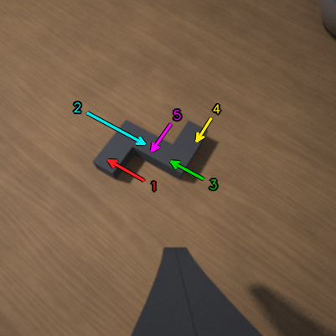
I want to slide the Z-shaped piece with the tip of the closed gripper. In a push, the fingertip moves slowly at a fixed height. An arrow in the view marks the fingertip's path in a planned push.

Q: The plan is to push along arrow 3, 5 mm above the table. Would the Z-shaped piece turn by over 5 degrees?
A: No
